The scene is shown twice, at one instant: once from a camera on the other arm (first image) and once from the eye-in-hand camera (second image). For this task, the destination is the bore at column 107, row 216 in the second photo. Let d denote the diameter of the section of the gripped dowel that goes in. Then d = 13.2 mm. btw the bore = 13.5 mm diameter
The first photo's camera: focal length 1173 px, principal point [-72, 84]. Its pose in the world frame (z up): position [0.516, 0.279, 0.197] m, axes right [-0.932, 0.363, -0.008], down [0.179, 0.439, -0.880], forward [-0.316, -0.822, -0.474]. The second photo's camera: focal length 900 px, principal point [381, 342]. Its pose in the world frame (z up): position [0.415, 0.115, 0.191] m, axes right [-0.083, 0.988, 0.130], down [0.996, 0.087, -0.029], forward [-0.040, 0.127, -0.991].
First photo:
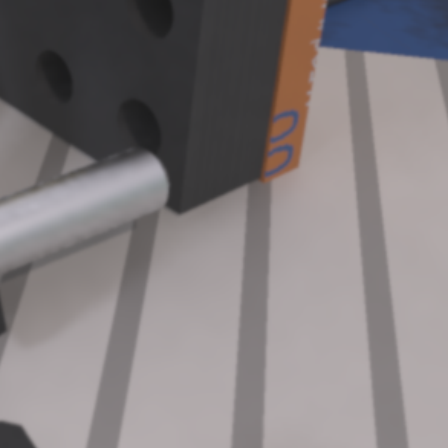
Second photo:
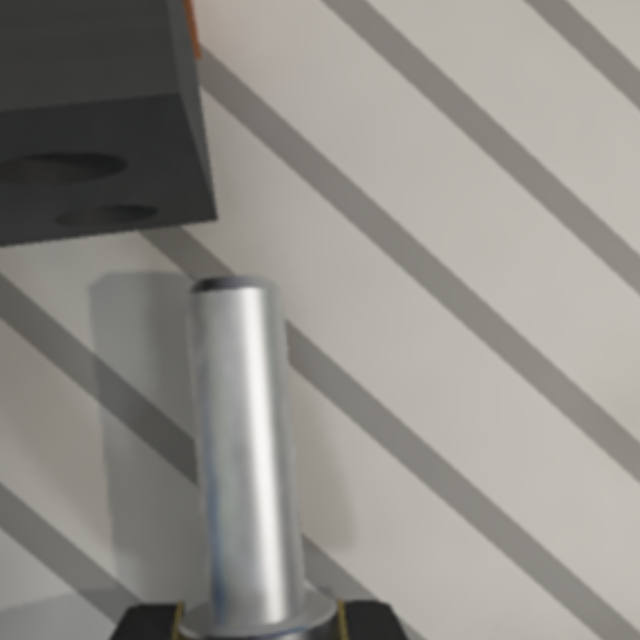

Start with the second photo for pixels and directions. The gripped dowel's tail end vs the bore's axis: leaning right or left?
left
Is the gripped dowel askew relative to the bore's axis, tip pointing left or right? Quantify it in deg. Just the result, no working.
3.7 degrees right
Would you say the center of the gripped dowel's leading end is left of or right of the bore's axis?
right
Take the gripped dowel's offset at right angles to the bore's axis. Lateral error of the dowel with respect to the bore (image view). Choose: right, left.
Right
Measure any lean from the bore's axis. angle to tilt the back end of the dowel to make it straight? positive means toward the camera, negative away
+2.0°
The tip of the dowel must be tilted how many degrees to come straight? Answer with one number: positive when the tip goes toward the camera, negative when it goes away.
-2.0°
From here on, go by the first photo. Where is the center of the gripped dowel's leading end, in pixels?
[153, 175]
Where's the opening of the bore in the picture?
[138, 128]
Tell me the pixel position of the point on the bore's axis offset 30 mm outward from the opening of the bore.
[29, 172]
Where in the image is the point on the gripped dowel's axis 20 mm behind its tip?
[72, 207]
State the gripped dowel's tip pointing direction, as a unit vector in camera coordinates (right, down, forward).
[0.86, -0.27, 0.43]
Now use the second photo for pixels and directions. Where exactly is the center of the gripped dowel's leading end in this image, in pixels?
[232, 278]
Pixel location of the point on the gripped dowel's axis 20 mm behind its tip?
[243, 425]
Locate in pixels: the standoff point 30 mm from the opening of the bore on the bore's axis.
[139, 439]
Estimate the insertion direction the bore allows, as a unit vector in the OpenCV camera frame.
[-0.14, -0.99, 0.01]
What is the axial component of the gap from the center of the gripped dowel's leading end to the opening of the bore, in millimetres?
10.4
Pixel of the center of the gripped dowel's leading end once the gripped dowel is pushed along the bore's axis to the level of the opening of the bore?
[221, 202]
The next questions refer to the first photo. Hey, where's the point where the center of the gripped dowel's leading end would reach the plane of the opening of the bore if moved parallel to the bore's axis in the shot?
[190, 159]
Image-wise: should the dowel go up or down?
Up
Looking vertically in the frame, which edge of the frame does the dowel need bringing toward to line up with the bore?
The top edge
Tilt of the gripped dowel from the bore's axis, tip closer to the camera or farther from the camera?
closer
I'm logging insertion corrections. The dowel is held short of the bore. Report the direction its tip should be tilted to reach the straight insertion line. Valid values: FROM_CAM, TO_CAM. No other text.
FROM_CAM
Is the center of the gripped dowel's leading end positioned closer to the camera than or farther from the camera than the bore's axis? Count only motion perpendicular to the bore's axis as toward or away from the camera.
closer
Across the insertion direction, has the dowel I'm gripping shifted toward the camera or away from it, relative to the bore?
It has shifted toward the camera.
